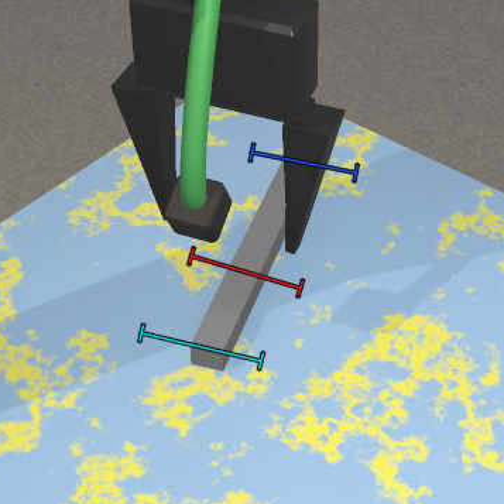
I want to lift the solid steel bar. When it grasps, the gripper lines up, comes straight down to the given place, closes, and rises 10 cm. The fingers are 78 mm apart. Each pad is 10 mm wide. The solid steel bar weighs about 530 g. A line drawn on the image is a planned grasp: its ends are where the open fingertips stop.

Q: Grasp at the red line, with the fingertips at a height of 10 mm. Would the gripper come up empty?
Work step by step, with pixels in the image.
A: Open fingertips: (191, 256) and (300, 288)
Way in: clear.
The fingers overlap it by 6 mm from their tips.
Width at the pads: 21 mm
Once gripped, the pads press on it about 5° from head-on.
Weight: about 530 g
Center of mass: (256, 255), 20 mm horizontally from the middle of where it's gripped
The pads can hold that.
Answer: No.
